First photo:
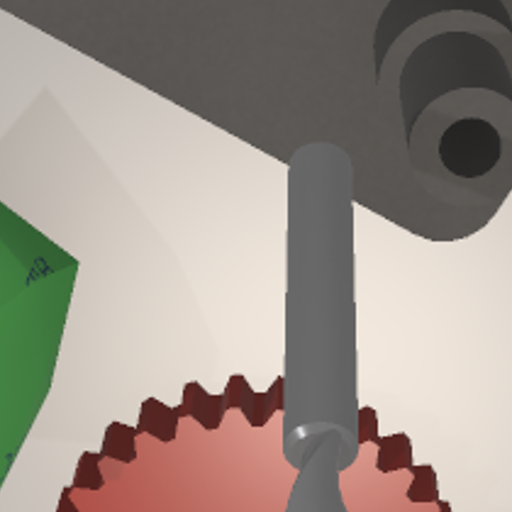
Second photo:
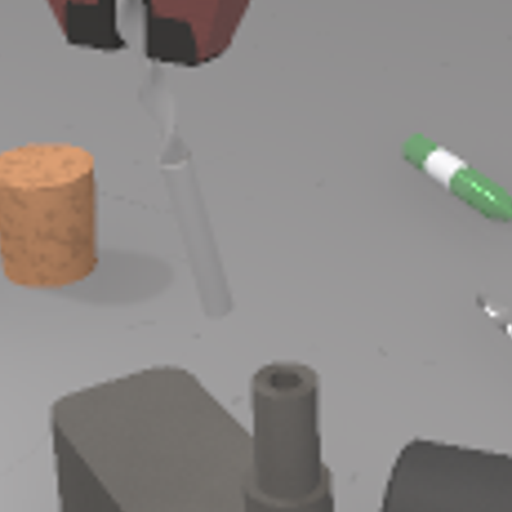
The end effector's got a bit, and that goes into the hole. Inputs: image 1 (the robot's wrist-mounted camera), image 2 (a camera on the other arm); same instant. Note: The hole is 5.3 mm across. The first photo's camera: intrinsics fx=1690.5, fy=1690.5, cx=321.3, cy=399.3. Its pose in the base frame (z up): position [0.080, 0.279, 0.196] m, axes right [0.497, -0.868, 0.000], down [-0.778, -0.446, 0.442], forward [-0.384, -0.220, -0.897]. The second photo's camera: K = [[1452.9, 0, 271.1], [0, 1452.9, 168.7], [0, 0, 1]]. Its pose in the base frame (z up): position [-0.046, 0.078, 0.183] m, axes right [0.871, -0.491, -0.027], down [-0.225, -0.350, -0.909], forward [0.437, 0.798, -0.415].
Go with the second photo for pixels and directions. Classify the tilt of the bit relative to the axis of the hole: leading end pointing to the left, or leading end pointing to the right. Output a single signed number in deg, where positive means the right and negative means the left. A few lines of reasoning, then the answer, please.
Leading end at [219, 309]
50 mm back along its center line: [144, 56]
If it were straight, that would be at [204, 7]
The difference has a component of 58.5 px to the left
At about 7.13 px/mm, that's 58.5 / 7.13 = 8.2 mm
Its tail end leans asin(8.2 / 50) = 9° that way, so its leading end points to the right
=> +9
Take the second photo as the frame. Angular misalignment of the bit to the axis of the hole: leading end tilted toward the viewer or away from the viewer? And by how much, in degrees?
15 deg away
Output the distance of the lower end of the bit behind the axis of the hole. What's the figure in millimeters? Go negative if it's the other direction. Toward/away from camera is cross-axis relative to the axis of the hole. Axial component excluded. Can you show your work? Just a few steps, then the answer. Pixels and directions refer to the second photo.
The second photo: leading end at [219, 309], hole at [285, 380]
The first photo: leading end at [320, 164], hole at [470, 147]
Let g be the gap along the axis, d the offset away from the second photo's camera, and s the offset to the right in the second photo
s ≈ -9.9 mm
In the second photo it looks 11.4 mm out along the axis: 0.84 g + 0.54 d + 0.01 s = 11.4
In the first photo it looks -1.9 mm out along the axis: 0.32 g - 0.91 d - 0.27 s = -1.9
Solving: g = 8.5 mm, d = 8.0 mm
=> +8.0
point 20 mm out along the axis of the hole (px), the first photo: [491, 231]
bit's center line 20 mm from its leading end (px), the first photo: [320, 332]
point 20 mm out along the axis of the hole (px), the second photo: [281, 267]
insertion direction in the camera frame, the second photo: [0.03, 0.91, 0.42]
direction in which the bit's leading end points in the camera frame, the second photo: [0.18, 0.75, 0.63]
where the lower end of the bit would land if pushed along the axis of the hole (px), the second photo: [221, 355]
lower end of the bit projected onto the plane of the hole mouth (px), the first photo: [320, 132]
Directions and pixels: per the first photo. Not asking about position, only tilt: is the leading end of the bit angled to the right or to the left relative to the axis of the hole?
right
